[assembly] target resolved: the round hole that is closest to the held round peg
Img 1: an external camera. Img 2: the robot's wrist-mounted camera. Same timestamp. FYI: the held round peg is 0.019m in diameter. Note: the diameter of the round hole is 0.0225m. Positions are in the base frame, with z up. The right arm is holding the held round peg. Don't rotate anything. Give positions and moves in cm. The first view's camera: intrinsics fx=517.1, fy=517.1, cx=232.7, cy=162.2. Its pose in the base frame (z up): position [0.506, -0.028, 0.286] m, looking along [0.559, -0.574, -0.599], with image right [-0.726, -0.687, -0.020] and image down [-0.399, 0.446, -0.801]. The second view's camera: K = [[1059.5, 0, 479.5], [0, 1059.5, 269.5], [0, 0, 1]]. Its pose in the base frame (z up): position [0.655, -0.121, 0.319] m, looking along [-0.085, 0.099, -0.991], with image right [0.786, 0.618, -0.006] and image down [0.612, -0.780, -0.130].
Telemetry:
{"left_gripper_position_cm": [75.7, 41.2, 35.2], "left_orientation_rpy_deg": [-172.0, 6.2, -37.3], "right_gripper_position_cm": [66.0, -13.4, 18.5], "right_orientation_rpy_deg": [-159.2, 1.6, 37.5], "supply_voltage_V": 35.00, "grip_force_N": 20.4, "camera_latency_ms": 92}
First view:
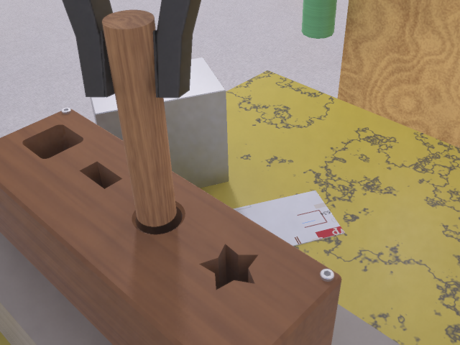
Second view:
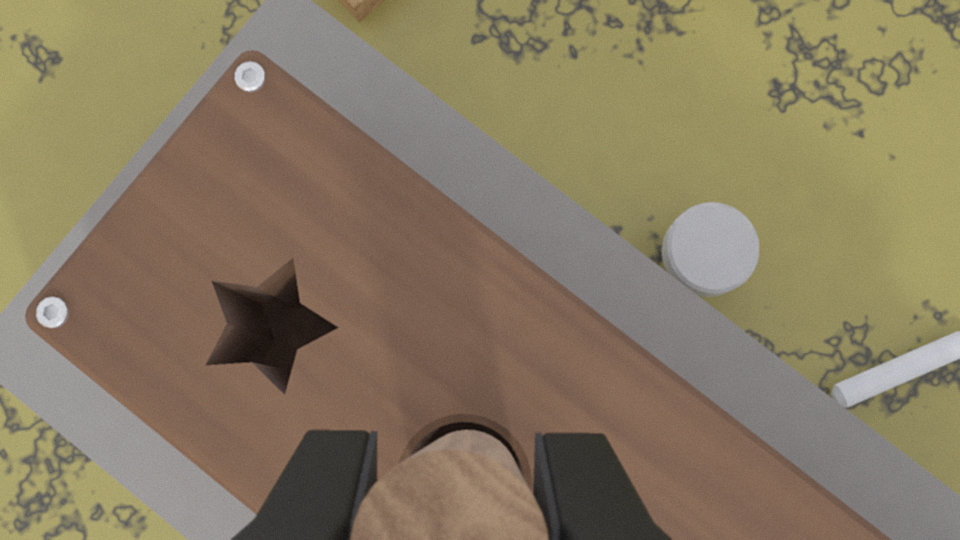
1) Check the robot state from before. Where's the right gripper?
[66.0, -13.4, 18.5]
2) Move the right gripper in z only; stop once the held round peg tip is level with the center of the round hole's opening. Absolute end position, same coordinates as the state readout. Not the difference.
[66.0, -13.4, 18.3]
